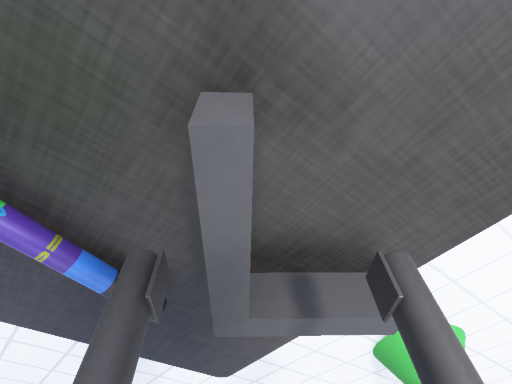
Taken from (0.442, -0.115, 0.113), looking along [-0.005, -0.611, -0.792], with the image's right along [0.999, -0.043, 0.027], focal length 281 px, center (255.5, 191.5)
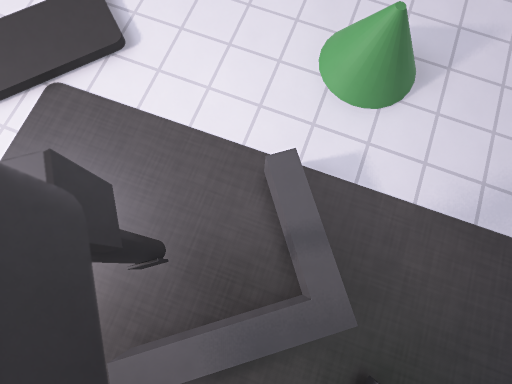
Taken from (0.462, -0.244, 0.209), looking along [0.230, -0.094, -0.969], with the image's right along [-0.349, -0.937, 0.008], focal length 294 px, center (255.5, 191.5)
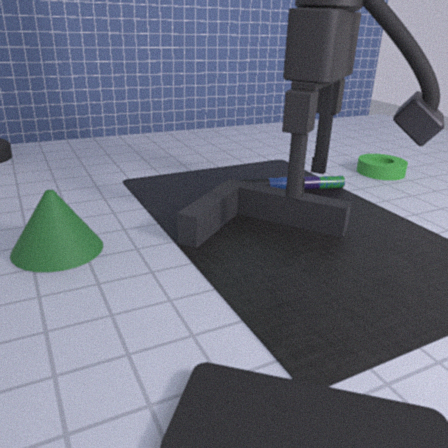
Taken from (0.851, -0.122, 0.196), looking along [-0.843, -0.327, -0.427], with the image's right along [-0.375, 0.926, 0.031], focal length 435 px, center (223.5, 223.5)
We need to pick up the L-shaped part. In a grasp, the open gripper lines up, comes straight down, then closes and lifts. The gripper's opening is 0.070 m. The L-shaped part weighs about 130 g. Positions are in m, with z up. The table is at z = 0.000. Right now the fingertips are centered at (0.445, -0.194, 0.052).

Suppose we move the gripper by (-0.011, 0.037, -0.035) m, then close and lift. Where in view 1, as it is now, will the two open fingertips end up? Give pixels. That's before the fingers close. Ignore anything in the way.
(135, 119) and (329, 124)

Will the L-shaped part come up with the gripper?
Yes.
